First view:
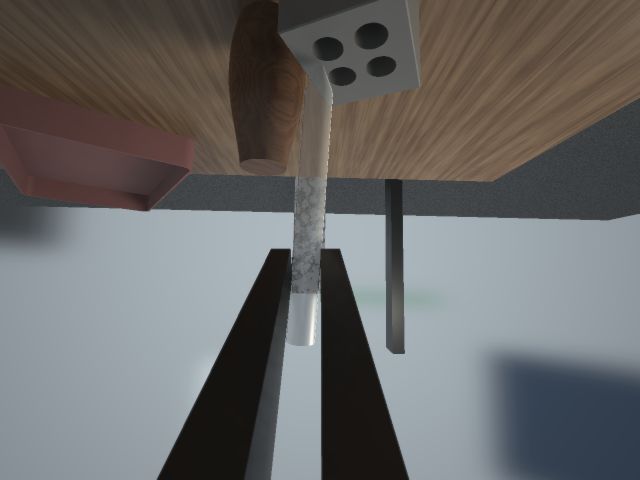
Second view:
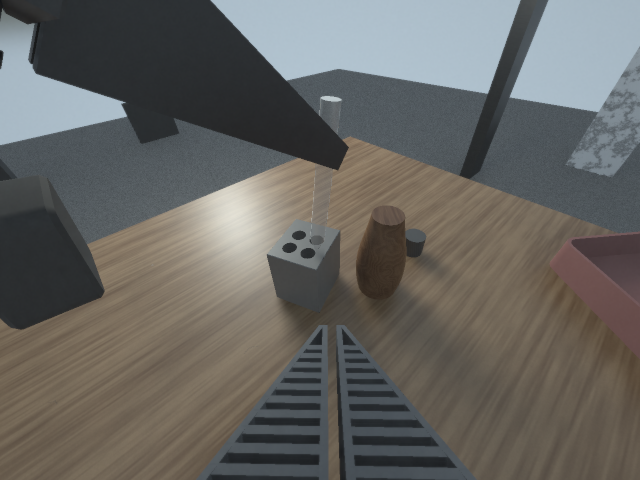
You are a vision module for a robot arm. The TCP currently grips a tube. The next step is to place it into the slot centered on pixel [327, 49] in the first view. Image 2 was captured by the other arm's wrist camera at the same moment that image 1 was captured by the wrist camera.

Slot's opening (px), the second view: [307, 253]
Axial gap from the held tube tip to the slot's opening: 2 mm
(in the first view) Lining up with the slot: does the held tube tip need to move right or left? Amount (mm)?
Right, 2 mm
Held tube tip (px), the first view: [320, 67]
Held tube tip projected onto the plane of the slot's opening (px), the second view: [316, 250]
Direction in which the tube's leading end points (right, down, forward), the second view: [-0.08, 0.77, 0.64]
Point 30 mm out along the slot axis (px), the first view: [326, 130]
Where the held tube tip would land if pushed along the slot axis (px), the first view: [320, 63]
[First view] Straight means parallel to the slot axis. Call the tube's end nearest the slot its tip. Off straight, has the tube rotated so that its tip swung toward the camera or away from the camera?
Toward the camera
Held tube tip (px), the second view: [316, 248]
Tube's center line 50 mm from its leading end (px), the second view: [322, 189]
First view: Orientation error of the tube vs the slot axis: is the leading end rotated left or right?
Right
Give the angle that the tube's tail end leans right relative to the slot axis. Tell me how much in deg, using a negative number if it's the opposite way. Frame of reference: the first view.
-3
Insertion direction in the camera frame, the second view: [0.04, 0.74, 0.67]
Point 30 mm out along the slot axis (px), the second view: [304, 221]
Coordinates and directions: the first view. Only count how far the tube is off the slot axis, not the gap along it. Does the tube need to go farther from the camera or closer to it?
Closer to the camera, by 7 mm.
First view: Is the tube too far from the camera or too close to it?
Too far from the camera, by 7 mm.
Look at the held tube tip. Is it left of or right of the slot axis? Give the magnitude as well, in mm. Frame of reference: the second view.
Right, 7 mm
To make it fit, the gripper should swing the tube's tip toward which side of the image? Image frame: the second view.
Right
